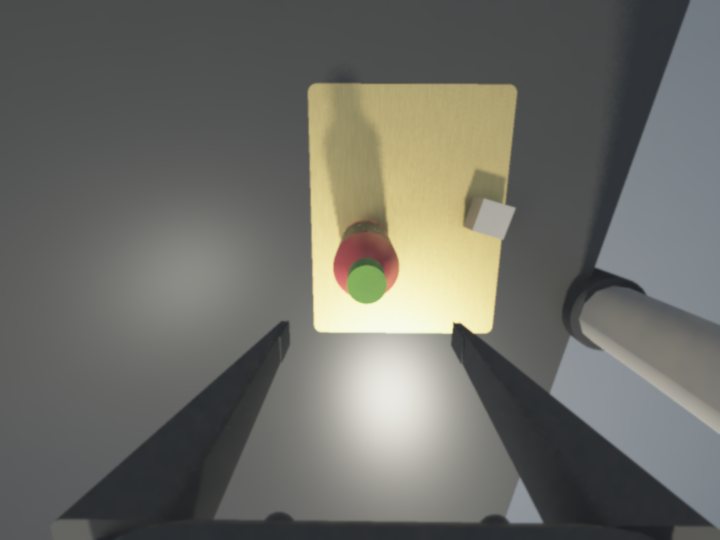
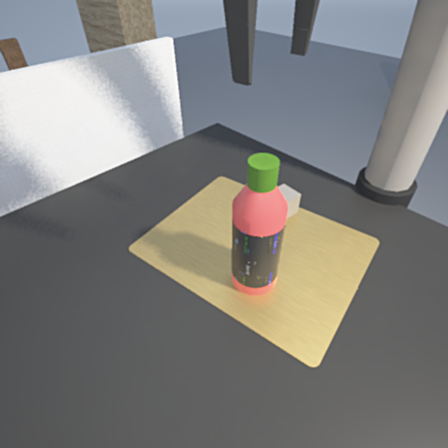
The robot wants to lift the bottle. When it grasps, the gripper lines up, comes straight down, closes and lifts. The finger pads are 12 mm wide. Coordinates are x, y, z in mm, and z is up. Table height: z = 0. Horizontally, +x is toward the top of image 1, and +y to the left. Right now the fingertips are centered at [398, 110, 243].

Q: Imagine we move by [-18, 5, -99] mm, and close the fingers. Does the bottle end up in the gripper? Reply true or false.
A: false
